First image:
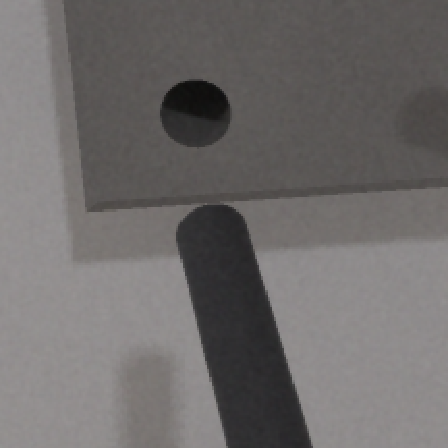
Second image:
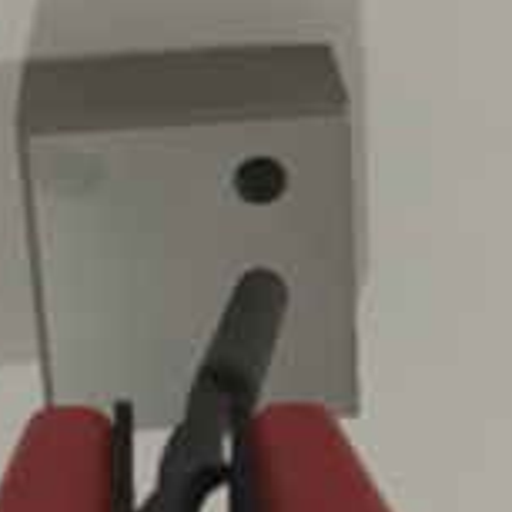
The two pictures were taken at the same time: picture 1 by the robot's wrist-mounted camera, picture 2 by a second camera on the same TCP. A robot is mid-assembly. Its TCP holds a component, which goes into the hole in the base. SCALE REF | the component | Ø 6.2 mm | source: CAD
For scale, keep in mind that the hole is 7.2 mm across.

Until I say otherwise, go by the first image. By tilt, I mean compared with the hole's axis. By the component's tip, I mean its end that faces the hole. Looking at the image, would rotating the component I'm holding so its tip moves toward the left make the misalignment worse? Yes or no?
Yes
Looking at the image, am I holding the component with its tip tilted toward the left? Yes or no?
Yes
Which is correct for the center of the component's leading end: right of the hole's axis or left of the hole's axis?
Right
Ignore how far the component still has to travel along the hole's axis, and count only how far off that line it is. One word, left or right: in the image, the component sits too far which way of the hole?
right
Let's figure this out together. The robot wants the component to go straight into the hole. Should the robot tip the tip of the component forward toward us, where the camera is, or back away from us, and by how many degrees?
Back away from us, 15 degrees.
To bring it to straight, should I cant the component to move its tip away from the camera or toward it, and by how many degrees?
Tip away from the camera, 15°
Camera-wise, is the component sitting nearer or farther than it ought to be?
farther
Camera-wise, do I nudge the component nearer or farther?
nearer
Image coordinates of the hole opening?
(195, 113)
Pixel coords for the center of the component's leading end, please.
(210, 228)
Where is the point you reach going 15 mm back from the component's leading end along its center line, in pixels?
(240, 341)
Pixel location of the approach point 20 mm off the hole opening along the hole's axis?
(186, 180)
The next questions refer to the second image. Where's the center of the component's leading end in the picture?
(262, 293)
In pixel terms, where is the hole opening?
(260, 180)
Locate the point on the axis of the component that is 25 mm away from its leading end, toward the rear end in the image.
(236, 361)
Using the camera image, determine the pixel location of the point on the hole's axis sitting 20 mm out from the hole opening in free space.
(275, 257)
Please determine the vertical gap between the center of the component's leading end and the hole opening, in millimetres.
29.5
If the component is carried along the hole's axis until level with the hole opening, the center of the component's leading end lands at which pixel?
(241, 174)
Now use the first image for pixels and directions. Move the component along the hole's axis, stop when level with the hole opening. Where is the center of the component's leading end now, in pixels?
(220, 122)
